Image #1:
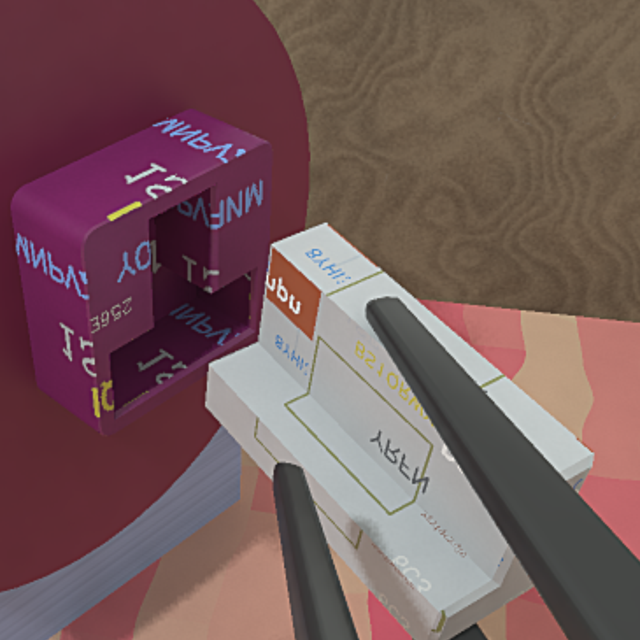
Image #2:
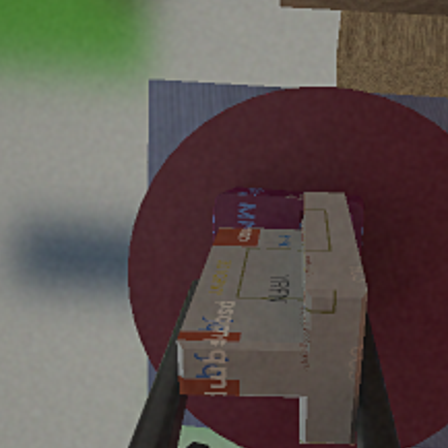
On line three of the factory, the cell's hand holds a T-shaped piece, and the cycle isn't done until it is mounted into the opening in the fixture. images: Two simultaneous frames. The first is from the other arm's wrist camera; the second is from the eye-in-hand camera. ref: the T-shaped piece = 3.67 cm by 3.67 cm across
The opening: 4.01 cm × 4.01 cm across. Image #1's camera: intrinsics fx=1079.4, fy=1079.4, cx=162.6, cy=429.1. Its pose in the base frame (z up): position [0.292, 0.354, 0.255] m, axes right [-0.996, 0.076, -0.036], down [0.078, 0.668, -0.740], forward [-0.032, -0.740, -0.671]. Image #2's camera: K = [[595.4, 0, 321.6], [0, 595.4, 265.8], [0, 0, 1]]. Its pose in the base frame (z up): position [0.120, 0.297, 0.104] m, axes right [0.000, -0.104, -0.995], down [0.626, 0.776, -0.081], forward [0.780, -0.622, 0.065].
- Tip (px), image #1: (283, 304)
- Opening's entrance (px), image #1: (186, 293)
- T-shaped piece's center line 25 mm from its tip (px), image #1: (364, 381)
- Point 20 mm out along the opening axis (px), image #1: (258, 335)
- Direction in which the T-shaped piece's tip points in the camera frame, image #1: [-0.54, -0.64, 0.55]
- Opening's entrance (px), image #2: (285, 271)
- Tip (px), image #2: (280, 247)
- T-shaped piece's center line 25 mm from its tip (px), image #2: (277, 281)
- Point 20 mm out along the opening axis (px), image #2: (275, 285)
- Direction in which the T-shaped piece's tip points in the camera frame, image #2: [-0.03, -0.39, 0.92]
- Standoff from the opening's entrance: 16.3 mm
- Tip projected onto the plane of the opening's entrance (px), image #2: (288, 238)
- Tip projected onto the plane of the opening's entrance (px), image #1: (225, 271)
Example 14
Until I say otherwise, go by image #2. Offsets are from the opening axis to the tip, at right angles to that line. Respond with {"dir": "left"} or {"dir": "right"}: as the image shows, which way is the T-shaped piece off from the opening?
{"dir": "right"}
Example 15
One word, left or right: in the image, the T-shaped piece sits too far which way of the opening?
right
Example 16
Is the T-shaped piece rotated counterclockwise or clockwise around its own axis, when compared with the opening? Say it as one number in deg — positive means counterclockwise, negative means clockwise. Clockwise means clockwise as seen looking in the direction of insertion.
1
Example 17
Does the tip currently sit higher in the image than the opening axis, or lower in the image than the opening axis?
Higher
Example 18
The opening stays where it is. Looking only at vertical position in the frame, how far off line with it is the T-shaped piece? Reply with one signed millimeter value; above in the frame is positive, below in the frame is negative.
+11.1 mm
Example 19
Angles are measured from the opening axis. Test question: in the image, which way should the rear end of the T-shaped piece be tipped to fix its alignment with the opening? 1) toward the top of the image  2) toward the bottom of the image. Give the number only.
1
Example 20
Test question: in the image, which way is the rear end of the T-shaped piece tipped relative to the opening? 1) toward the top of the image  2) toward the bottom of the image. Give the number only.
2
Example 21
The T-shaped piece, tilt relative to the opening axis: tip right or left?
Left
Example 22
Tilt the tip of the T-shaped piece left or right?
Right
